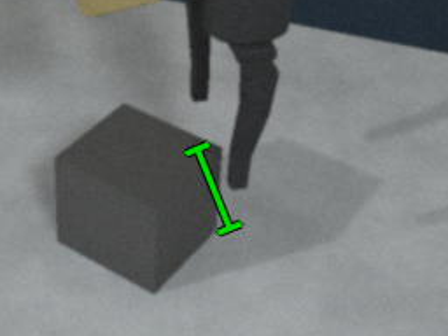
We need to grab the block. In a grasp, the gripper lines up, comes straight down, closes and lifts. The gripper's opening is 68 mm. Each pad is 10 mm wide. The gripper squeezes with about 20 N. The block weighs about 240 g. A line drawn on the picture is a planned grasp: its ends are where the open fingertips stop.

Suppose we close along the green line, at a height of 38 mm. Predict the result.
It slips out as the fingers close.
